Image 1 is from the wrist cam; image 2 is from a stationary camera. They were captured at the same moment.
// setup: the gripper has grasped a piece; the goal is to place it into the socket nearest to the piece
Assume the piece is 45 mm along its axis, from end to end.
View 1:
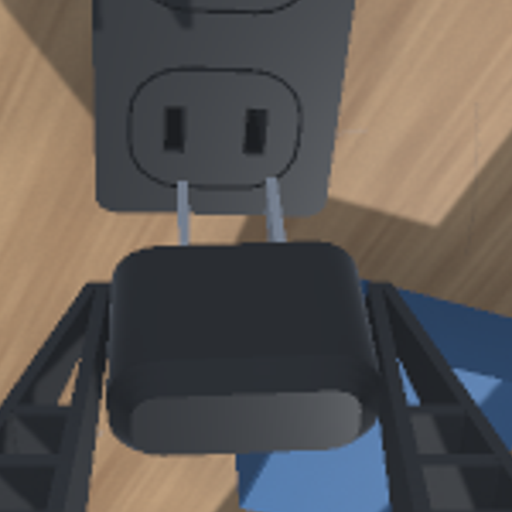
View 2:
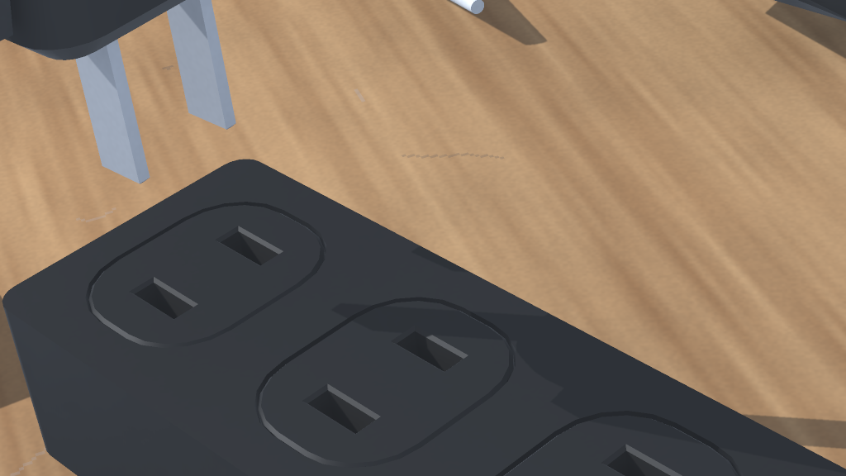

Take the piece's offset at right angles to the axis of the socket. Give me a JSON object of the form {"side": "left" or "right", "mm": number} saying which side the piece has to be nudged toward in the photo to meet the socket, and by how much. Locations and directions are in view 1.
{"side": "left", "mm": 1.0}

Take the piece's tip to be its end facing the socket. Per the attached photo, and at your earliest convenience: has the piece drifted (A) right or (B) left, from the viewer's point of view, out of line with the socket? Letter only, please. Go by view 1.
A

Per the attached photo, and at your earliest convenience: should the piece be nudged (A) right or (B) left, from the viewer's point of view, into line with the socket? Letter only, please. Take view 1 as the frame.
B

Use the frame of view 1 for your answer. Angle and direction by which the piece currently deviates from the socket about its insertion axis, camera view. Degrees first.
4° counterclockwise
